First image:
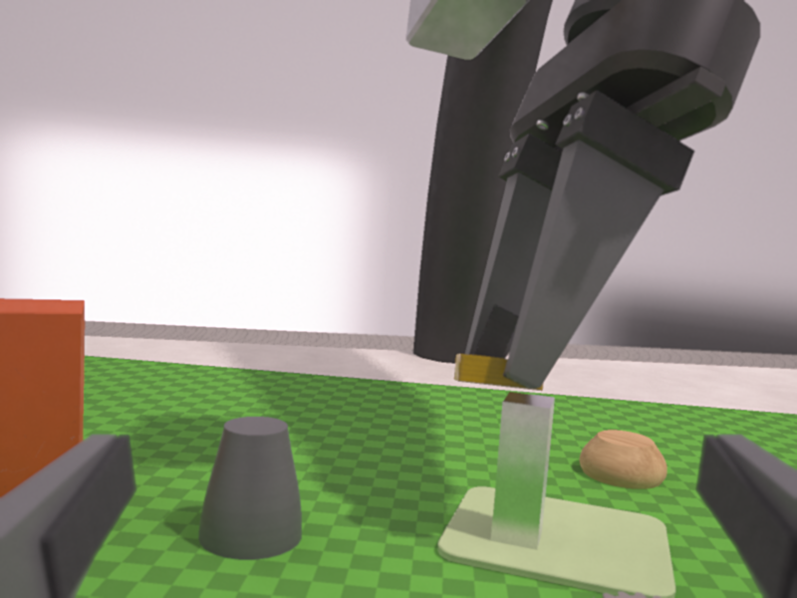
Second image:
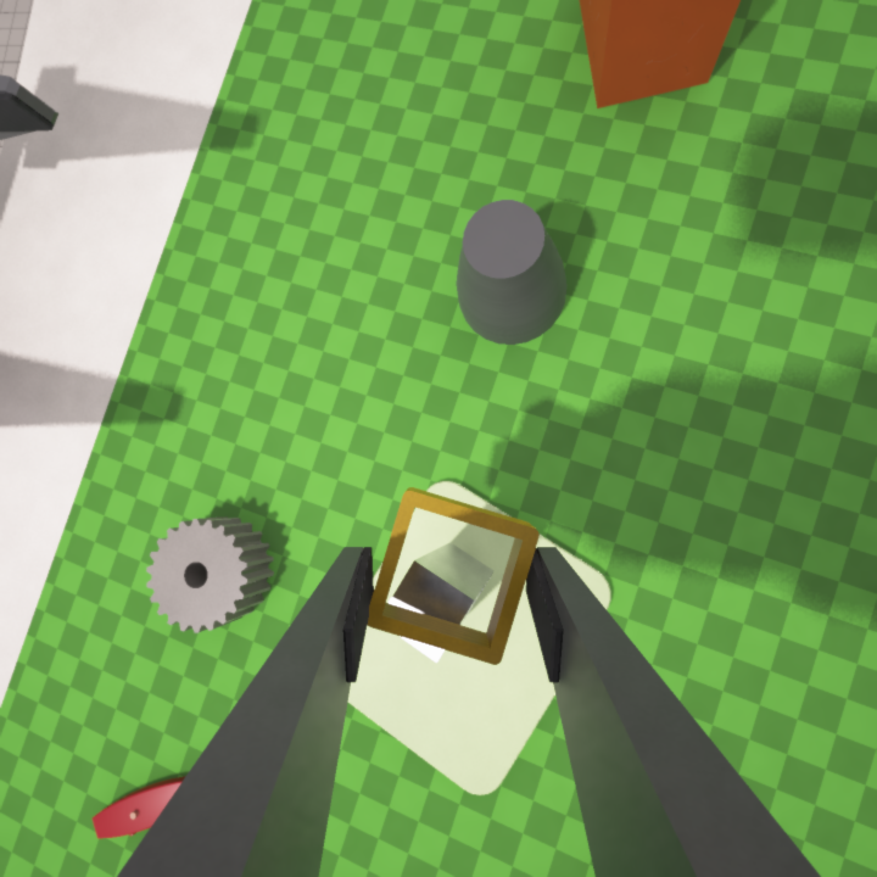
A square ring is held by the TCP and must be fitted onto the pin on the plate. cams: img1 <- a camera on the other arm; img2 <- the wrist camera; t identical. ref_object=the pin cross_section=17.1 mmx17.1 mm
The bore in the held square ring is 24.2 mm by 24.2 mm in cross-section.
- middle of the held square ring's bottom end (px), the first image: (495, 385)
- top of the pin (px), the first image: (529, 399)
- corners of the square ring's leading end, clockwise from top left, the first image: (453, 379), (530, 388), (543, 391), (457, 381)
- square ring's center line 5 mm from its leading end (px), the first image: (497, 371)
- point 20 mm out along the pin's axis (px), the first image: (534, 346)
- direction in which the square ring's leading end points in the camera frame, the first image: [-0.11, 0.99, -0.09]
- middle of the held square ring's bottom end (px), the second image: (451, 567)
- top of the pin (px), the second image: (425, 610)
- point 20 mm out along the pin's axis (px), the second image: (404, 630)
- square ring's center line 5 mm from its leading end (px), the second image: (451, 572)
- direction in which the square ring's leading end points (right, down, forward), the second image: [0.00, 0.01, 1.00]
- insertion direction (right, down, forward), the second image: [0.18, 0.10, 0.98]
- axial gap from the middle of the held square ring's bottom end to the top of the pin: 3.7 mm
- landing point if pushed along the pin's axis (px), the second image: (453, 565)
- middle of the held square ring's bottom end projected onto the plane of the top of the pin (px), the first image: (495, 394)

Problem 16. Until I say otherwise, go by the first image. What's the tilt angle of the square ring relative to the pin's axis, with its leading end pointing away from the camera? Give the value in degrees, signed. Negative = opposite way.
-12

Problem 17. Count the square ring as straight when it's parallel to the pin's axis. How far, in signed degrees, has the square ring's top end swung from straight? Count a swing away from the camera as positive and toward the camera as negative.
+12°

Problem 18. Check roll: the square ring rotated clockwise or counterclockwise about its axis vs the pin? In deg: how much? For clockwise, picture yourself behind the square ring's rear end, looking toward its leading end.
14° counterclockwise

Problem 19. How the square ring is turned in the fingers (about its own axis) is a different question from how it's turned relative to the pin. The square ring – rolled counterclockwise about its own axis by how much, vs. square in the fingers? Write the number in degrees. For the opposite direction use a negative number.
-17

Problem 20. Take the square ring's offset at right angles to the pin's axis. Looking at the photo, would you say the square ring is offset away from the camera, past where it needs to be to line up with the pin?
Yes

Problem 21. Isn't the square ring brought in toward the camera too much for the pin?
No

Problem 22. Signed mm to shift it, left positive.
-12.6 mm

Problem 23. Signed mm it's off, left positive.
12.6 mm

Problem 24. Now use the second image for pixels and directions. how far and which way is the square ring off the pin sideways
6.9 mm right

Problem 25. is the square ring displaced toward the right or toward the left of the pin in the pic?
toward the right
